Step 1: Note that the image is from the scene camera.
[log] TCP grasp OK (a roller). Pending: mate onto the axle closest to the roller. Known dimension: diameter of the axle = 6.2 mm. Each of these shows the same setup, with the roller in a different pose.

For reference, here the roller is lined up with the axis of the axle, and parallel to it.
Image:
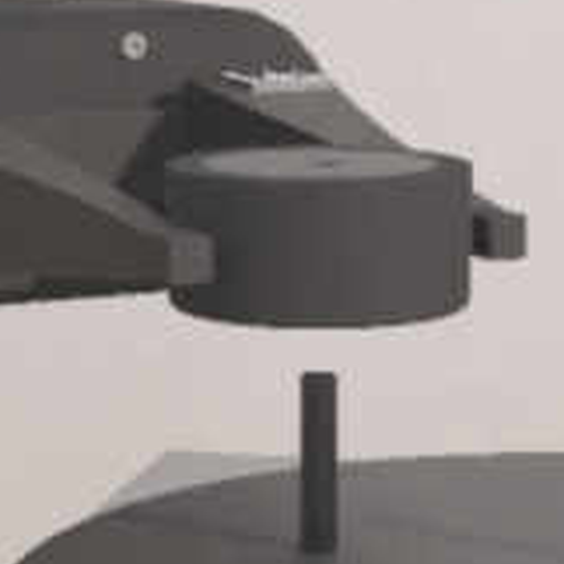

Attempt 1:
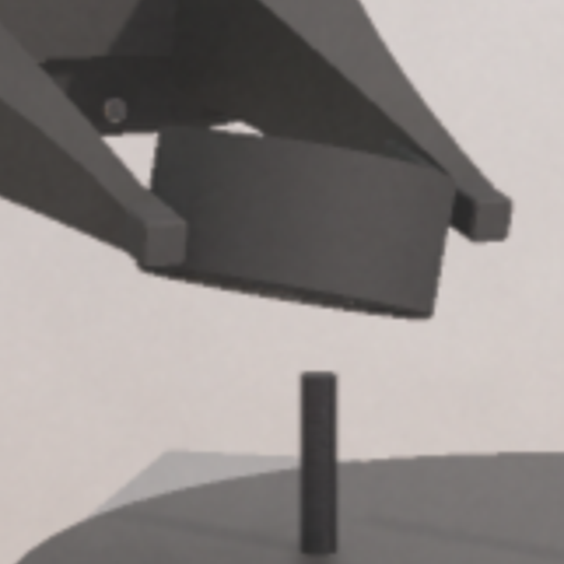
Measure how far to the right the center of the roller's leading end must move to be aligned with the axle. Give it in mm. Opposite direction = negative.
+5.6
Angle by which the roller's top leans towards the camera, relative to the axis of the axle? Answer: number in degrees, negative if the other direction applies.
-12
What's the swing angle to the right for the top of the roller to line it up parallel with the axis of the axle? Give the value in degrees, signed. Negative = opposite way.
-10
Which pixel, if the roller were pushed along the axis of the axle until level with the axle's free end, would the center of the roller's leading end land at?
[283, 376]
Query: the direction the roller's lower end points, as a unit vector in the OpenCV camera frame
[-0.17, 0.99, 0.03]

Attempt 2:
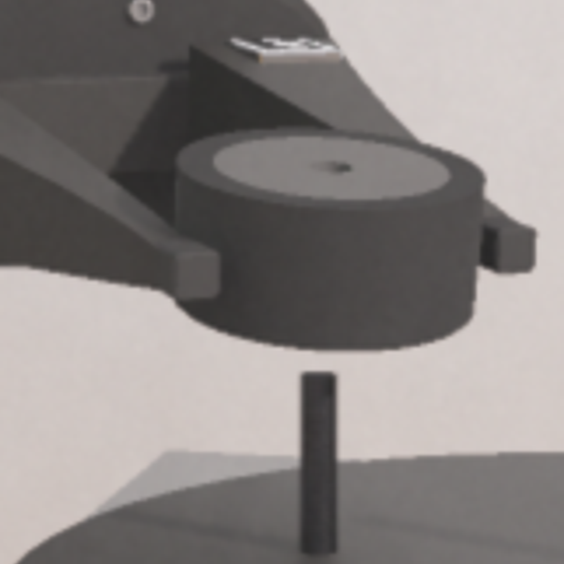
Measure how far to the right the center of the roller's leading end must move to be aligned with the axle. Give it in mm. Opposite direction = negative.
-0.5
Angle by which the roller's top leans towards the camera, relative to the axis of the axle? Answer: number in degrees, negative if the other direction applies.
+8
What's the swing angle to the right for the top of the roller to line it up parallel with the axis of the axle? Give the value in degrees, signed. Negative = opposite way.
-3
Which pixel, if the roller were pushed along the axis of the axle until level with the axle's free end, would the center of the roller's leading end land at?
[322, 378]
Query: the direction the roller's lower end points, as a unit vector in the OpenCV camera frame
[-0.06, 0.93, 0.37]

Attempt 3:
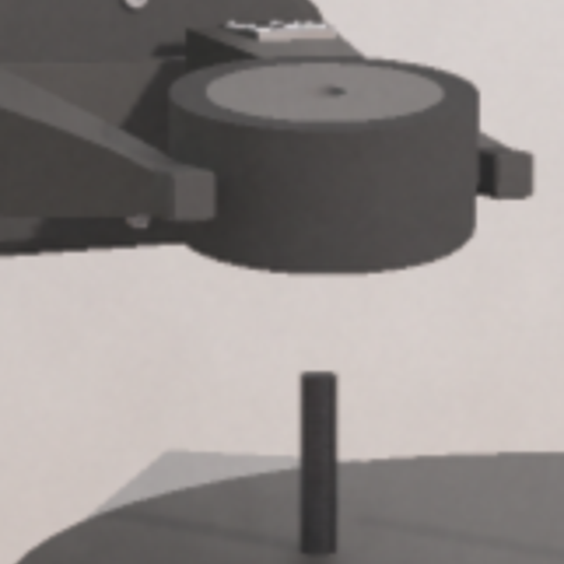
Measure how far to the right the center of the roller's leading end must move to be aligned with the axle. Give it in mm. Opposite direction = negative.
-0.6
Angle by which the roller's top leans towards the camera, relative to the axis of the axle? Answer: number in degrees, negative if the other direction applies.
+9
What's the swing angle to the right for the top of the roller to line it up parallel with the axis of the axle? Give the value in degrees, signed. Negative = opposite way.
0
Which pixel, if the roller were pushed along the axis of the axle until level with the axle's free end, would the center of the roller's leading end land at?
[322, 376]
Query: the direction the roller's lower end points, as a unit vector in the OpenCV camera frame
[0.00, 0.93, 0.38]

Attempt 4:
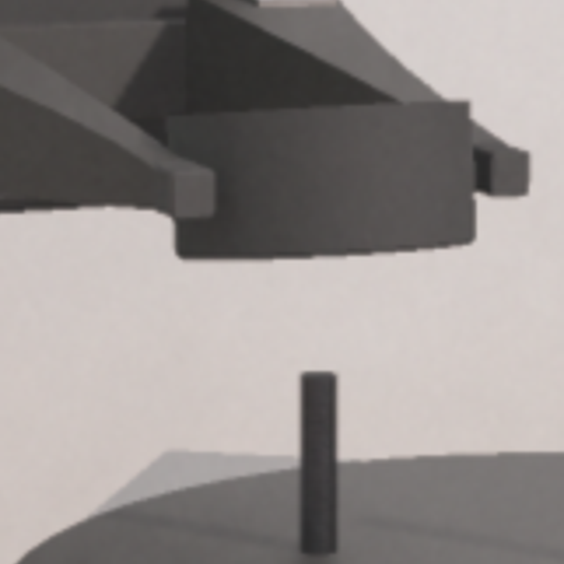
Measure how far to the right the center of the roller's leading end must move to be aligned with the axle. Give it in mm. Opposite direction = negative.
-1.0
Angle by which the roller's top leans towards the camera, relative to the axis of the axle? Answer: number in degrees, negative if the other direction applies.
-6
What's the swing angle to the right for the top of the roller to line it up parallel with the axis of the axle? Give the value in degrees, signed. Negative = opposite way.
+3
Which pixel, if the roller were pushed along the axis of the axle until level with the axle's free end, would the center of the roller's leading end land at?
[325, 374]
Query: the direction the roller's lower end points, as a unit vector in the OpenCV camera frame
[0.05, 0.99, 0.13]

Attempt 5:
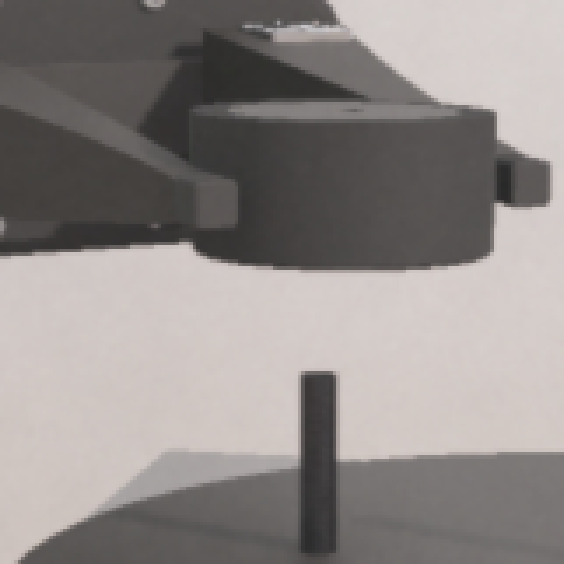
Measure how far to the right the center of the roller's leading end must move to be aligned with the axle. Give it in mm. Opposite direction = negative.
-3.6
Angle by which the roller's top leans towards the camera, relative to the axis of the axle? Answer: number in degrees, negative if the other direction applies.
-2
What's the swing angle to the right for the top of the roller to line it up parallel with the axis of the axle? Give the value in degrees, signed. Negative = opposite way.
0
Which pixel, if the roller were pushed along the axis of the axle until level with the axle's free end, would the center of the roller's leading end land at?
[341, 372]
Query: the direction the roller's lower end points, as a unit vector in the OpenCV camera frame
[-0.01, 0.98, 0.21]

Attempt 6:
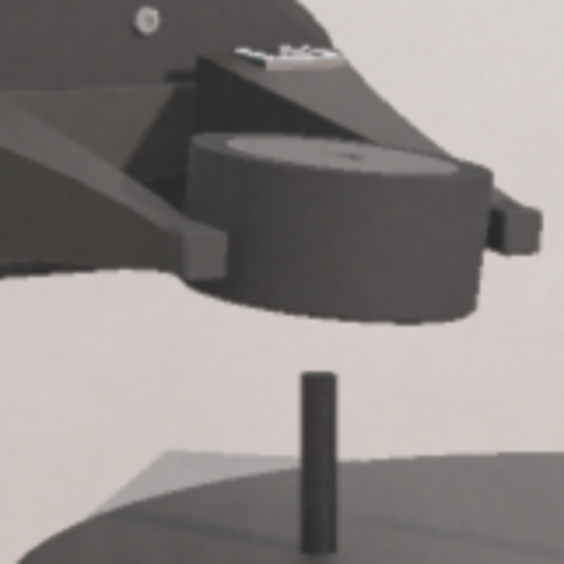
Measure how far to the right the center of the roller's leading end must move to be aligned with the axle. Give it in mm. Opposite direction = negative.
-1.2
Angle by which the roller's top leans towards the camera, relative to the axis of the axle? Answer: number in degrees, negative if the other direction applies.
0
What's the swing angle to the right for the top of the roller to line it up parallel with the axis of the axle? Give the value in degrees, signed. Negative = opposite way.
-6
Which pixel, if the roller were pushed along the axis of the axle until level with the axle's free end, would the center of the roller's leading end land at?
[326, 373]
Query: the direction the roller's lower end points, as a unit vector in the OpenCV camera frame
[-0.11, 0.97, 0.23]

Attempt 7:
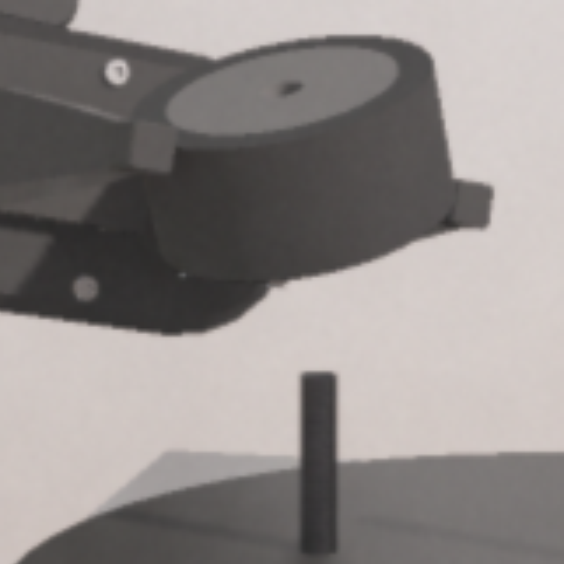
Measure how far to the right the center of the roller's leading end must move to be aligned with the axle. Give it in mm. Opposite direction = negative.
+1.7
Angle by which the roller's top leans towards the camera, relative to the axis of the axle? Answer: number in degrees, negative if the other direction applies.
+14
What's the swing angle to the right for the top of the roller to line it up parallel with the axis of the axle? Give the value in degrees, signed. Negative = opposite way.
+11
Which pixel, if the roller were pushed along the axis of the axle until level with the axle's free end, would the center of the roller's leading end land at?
[307, 370]
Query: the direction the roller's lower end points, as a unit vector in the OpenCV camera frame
[0.19, 0.87, 0.45]
